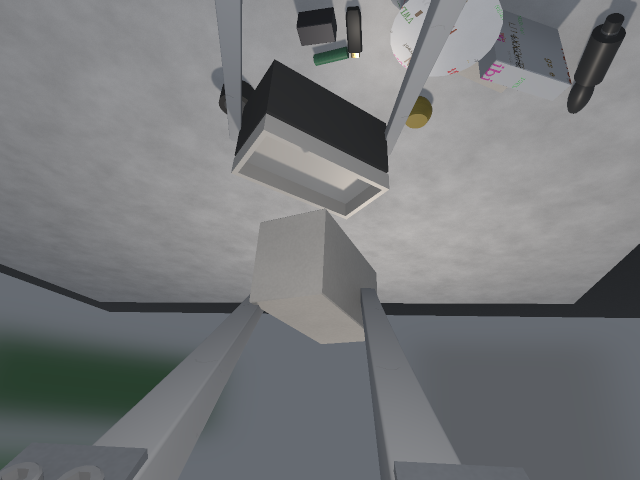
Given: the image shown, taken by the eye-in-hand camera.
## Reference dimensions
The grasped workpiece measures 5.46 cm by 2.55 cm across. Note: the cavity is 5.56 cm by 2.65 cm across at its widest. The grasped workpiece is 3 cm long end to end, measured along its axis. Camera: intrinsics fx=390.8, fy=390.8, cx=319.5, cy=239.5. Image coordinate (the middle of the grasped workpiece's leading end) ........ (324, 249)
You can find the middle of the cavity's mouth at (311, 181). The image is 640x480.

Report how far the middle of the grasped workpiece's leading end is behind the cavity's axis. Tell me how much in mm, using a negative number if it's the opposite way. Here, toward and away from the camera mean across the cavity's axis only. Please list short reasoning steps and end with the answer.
Leading end at (324, 249), cavity at (311, 181)
Gap along the axis ≈ 29.9 mm
Pushed straight in, it lands at (327, 188)
Its miss has a component of 6.0 px away from the viewer
Scale that way ≈ 1.41 px/mm
Offset = 6.0 / 1.41 = 4.3 mm
Answer: 4.3
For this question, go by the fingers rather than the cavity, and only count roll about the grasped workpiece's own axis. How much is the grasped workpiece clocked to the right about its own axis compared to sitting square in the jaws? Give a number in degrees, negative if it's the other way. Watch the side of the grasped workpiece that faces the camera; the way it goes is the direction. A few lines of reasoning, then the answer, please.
Across its leading end, its midline runs from (296, 254) to (354, 244)
Square in the fingers, that would run from (292, 249) to (356, 250)
So it's rolled about 22° to the left
Answer: -22
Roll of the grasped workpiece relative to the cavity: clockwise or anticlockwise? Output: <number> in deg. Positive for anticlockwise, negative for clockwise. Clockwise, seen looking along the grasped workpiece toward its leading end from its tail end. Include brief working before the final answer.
Across its leading end, its midline runs from (296, 254) to (354, 244)
Matched to the cavity, that would run from (307, 260) to (343, 237)
So it's rolled about 32° clockwise
Answer: -32
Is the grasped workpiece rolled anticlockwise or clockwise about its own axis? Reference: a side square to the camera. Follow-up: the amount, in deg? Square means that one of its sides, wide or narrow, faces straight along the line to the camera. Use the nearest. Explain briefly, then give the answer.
Across its leading end, its midline runs from (296, 254) to (354, 244)
Square to the camera, that would run from (292, 248) to (356, 251)
So it's rolled about 25° anticlockwise
Answer: anticlockwise, 25°
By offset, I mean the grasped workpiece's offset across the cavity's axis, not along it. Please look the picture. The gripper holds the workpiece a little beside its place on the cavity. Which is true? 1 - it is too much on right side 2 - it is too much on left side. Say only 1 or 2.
1
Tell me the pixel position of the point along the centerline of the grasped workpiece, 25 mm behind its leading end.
(321, 310)
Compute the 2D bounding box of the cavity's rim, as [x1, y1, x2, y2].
[237, 135, 382, 216]
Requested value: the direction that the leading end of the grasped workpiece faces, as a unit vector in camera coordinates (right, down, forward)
[0.04, -0.88, 0.48]
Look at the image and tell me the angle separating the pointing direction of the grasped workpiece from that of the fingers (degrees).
51°
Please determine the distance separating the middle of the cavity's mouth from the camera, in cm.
16.7 cm
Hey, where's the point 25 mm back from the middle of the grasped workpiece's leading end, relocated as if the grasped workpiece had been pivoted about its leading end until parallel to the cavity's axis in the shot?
(321, 310)
